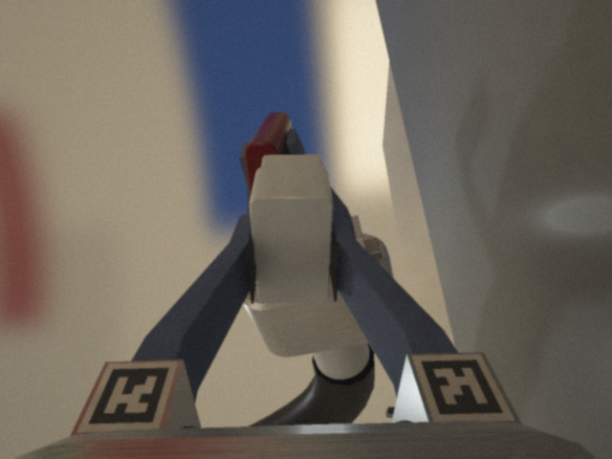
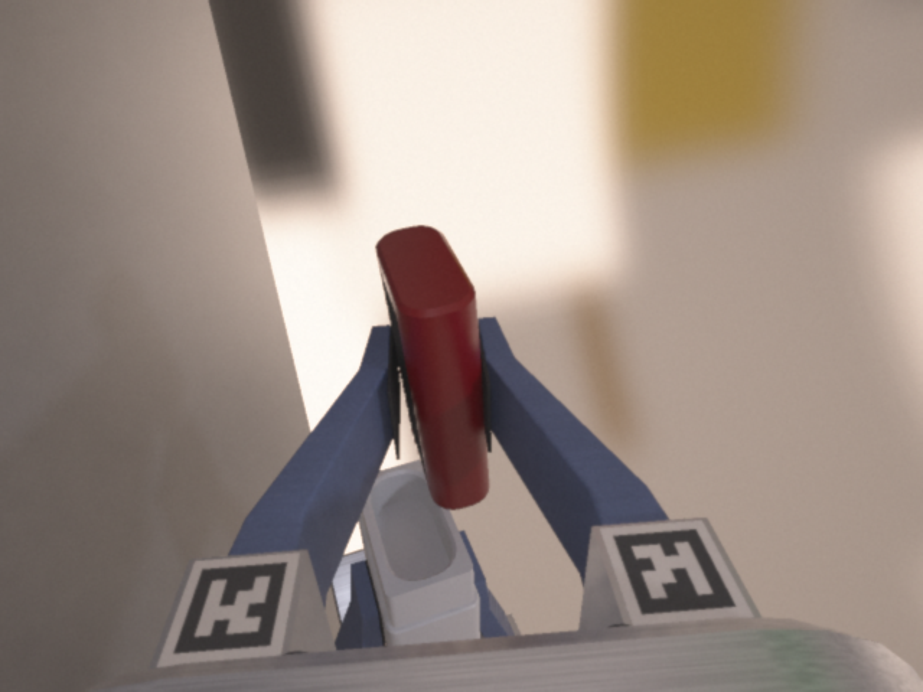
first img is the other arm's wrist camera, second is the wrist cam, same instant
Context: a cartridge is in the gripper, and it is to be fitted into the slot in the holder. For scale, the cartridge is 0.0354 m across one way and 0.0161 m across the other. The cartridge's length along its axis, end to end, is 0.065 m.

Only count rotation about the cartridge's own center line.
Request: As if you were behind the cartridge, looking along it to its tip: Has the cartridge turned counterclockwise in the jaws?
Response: Yes
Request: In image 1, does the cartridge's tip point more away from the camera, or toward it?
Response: Toward
